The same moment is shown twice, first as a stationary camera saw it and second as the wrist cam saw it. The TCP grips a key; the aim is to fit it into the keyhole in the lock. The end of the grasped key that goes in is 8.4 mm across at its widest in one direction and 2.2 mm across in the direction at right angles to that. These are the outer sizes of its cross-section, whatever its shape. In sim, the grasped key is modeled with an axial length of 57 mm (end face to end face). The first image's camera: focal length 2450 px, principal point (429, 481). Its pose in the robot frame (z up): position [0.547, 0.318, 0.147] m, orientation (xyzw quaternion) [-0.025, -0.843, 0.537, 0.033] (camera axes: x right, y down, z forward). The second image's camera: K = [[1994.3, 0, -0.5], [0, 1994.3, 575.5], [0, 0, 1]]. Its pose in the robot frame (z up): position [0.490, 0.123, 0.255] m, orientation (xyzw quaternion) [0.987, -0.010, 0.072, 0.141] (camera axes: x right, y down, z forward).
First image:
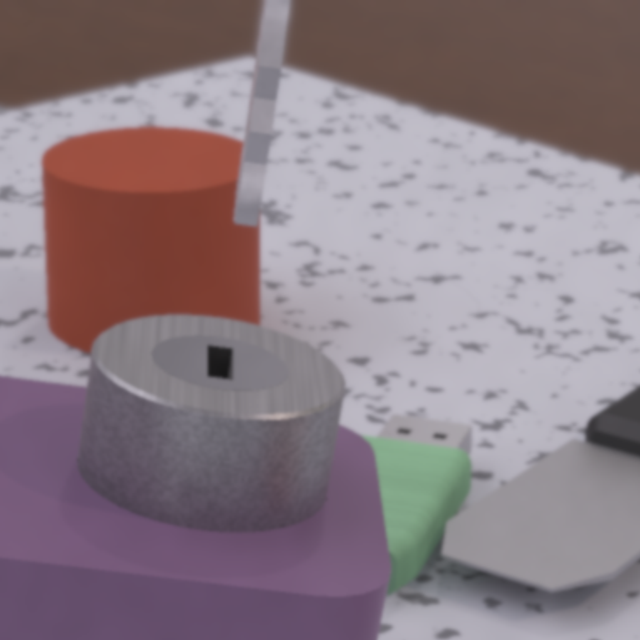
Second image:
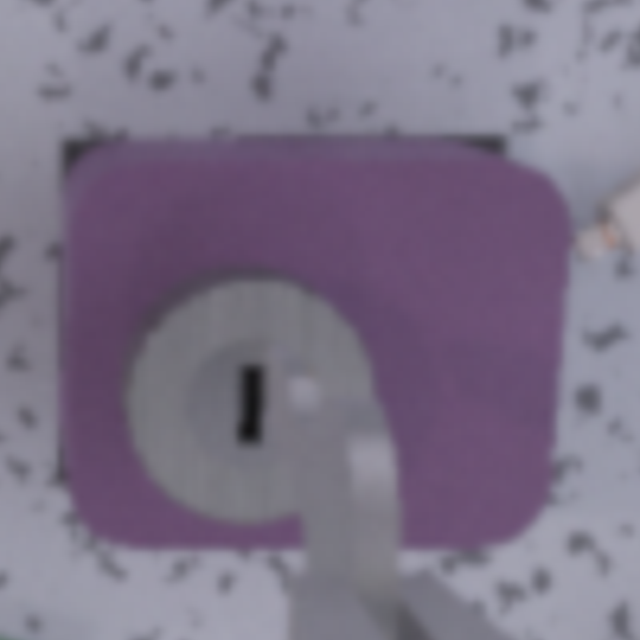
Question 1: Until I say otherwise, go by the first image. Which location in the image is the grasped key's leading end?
(245, 222)
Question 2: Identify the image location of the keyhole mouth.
(220, 362)
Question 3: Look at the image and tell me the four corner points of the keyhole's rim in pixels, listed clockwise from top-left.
(207, 345), (232, 348), (233, 380), (207, 377)
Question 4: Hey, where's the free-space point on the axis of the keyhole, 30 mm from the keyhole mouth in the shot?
(262, 85)
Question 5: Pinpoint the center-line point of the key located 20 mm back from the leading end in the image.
(274, 18)
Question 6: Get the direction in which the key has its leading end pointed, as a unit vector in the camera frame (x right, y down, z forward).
[-0.16, 0.96, 0.23]
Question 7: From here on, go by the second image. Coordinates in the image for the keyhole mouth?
(251, 404)
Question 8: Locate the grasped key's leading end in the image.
(278, 359)
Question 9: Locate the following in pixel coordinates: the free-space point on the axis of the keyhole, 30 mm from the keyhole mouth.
(290, 468)
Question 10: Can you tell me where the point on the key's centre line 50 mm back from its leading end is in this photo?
(359, 595)
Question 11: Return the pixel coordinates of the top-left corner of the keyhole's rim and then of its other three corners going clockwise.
(240, 364), (265, 364), (262, 445), (237, 445)
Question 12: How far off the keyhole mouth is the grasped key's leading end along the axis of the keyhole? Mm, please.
18.3 mm
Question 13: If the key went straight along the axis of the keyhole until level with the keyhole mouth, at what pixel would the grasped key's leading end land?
(254, 329)
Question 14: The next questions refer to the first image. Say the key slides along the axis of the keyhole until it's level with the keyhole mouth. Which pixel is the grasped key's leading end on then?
(219, 393)
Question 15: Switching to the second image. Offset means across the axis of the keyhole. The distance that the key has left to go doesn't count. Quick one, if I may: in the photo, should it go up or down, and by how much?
Down, 8.2 mm
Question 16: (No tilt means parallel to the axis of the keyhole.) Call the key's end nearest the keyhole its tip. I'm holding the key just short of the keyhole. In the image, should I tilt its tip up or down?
Down
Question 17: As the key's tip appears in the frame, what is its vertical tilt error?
Tip tilted up
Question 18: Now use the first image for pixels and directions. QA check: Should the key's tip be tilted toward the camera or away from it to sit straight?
The tip should be tilted 11° away from the camera.
